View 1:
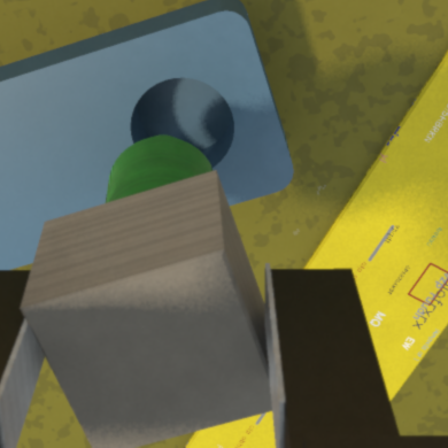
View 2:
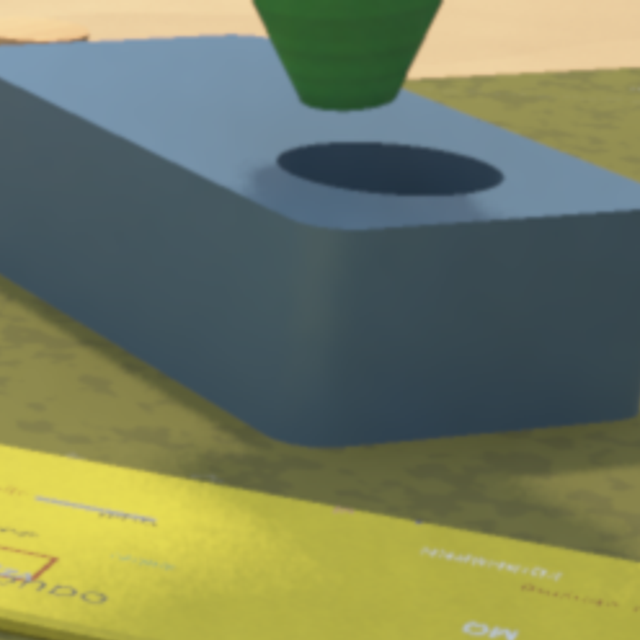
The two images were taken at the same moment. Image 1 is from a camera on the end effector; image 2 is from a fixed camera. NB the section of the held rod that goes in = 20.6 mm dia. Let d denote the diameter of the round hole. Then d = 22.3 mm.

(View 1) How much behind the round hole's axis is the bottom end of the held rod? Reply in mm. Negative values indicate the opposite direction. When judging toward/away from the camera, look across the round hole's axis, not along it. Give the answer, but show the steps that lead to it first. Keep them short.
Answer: View 1: tip at (163, 155), round hole at (182, 128)
View 2: tip at (348, 97), round hole at (389, 168)
Let g be the gap along the axis, d the offset away from view 1's camera, and s the offset to the right in view 1
s ≈ -3.0 mm
In view 1 it looks 6.2 mm out along the axis: 0.31 g + 0.95 d + 0.03 s = 6.2
In view 2 it looks 6.6 mm out along the axis: 0.97 g - 0.02 d - 0.23 s = 6.6
Solving: g = 6.2 mm, d = 4.6 mm
Answer: 4.6
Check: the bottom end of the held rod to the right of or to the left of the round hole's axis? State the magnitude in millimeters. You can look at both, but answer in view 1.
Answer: Left, 3.0 mm
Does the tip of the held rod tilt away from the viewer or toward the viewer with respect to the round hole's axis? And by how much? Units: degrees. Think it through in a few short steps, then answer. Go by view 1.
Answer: If it were straight, the held rod would be seen about 20° from end-on
It's seen about 27° from end-on
Its back end leans 27 - 20 = 7° away from the viewer, so its tip points toward the viewer
Answer: Toward, 7°
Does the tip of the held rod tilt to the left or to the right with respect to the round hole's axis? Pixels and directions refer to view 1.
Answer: Left
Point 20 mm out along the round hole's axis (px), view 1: (177, 160)
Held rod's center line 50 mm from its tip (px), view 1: (158, 307)
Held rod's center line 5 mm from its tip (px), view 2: (348, 49)
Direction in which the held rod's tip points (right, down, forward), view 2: [0.10, 0.90, 0.43]
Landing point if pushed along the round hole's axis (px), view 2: (341, 158)
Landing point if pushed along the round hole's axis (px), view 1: (165, 145)
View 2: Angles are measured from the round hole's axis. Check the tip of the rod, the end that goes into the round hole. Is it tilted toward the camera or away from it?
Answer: Away from it
